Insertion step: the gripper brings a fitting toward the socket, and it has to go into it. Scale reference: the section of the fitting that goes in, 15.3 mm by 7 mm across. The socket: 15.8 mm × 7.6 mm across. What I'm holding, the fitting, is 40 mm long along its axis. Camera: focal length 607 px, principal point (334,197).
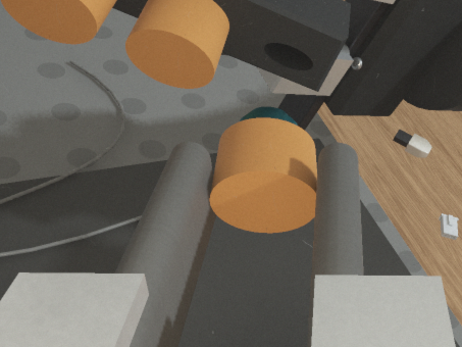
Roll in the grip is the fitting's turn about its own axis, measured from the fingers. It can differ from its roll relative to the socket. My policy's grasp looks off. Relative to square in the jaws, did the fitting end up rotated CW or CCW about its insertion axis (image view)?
CW
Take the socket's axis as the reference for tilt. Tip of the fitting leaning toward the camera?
No
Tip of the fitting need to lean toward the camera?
Yes
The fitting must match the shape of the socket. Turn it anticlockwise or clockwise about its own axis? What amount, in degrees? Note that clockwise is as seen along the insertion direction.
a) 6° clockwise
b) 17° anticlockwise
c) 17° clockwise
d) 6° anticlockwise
c
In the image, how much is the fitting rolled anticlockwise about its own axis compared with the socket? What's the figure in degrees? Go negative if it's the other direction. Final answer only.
17
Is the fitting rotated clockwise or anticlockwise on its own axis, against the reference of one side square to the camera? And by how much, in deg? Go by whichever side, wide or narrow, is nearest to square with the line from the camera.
Clockwise, 2°
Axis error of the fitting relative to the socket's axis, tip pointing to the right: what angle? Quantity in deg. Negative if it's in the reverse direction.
-4
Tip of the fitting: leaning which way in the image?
Left
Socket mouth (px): (288,56)
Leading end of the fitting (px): (269,113)
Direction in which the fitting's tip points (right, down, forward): [-0.06, -0.59, 0.80]
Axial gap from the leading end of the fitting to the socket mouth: 28.7 mm
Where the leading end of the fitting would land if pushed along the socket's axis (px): (281,54)
